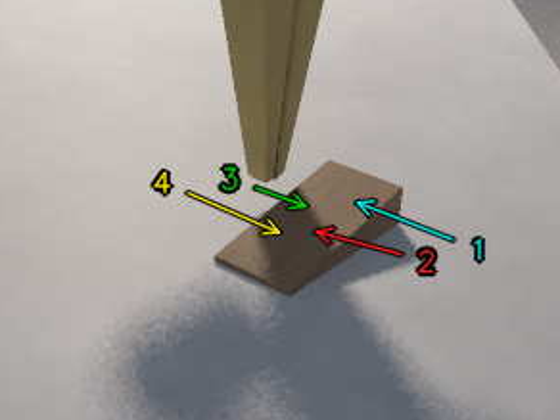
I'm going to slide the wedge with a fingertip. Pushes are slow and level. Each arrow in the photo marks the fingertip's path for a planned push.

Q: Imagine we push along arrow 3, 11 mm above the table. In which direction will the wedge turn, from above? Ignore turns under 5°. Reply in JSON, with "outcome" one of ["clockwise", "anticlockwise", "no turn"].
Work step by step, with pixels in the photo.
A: The push goes from (255, 187) to (305, 206).
In the photo, it goes mostly right.
The center of mass is at (324, 220). Projected to the push's height, it's at (324, 214).
The push's line passes through the center of mass.
Pushing right, through the center of mass, slides it with almost no turn.
Answer: {"outcome": "no turn"}
